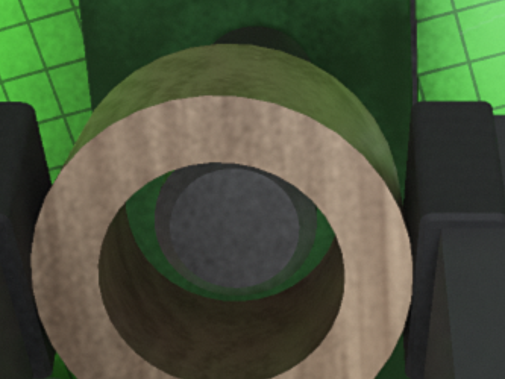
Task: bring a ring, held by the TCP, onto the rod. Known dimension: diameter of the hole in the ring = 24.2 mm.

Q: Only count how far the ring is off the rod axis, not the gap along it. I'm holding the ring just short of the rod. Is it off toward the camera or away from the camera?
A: It's off toward the camera.
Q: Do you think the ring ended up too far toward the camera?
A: Yes
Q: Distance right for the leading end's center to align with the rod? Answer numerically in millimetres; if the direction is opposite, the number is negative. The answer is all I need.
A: 0.6
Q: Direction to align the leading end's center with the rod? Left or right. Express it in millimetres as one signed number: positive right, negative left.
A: 0.6
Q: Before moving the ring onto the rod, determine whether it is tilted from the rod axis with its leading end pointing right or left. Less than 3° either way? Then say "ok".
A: ok
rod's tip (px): [234, 229]
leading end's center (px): [232, 204]
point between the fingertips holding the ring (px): [228, 189]
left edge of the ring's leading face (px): [68, 179]
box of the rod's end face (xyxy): [170, 168, 298, 287]
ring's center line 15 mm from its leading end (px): [224, 260]
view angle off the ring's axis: 22°
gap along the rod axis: 0.2 mm
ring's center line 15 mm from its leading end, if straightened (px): [224, 260]
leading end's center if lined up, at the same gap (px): [234, 229]
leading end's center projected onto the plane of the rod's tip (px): [233, 203]
